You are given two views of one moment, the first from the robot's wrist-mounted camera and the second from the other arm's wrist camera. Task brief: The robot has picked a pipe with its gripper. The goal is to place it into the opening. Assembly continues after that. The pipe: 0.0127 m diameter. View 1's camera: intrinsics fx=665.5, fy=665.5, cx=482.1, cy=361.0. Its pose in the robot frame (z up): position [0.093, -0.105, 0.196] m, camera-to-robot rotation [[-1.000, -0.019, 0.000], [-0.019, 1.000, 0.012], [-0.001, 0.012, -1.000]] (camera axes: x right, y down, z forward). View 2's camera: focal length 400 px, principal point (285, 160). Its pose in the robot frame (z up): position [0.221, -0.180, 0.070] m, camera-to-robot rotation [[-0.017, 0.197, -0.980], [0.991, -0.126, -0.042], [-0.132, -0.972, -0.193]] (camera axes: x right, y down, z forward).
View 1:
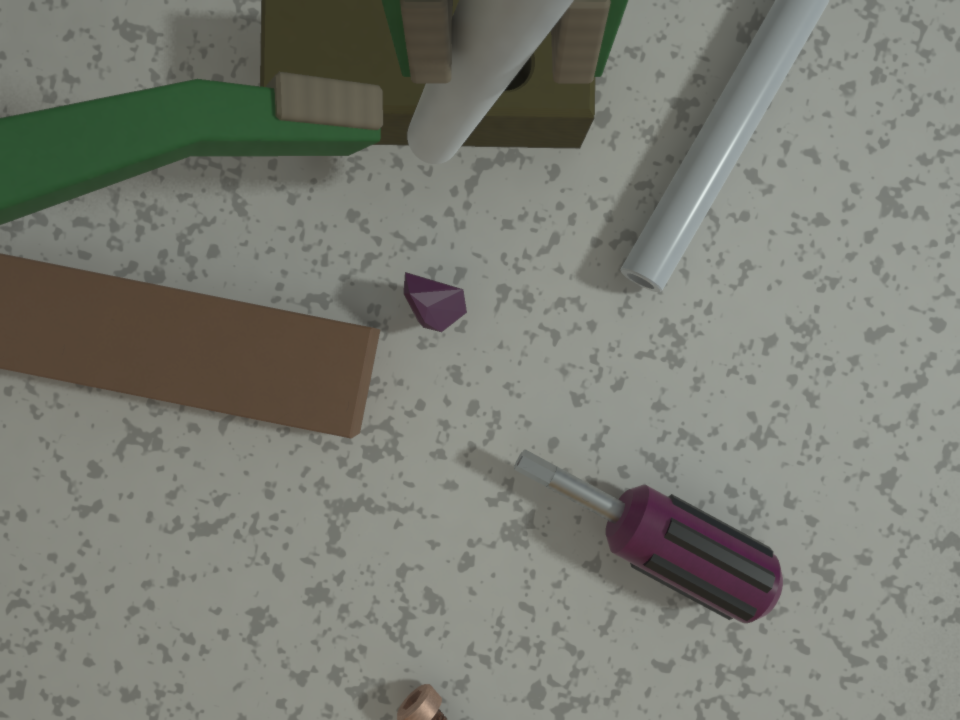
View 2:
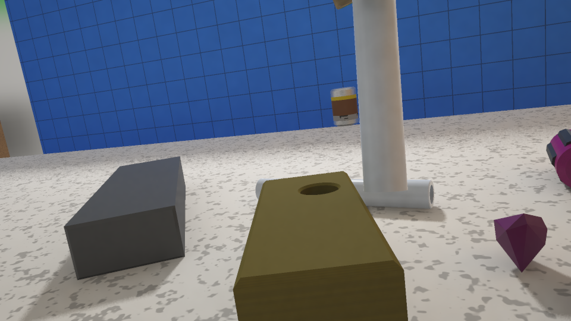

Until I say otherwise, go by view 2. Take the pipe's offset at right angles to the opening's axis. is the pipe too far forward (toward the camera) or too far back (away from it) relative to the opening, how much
too far forward, 14.6 mm
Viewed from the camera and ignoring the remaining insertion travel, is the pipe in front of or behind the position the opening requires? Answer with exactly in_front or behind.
in_front
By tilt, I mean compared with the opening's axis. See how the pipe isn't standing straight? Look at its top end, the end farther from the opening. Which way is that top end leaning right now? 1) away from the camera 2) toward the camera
1
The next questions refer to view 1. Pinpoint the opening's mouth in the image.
(504, 62)
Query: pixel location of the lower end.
(433, 137)
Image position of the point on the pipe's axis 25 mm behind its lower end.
(450, 107)
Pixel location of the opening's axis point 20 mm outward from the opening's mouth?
(507, 21)
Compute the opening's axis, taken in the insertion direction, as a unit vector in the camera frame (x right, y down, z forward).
[0.00, -0.01, 1.00]
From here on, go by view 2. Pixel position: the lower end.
(385, 190)
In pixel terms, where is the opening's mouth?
(319, 188)
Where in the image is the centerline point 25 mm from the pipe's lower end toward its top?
(380, 107)
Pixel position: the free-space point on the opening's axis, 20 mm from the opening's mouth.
(312, 131)
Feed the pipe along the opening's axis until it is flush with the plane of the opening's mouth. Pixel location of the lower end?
(386, 195)
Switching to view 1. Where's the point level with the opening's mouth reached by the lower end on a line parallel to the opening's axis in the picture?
(434, 139)
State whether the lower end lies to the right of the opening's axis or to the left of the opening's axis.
Left
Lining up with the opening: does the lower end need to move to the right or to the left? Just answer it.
Right
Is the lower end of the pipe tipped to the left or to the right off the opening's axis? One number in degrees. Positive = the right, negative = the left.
-12
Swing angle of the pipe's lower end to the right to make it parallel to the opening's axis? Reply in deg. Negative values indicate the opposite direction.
+12
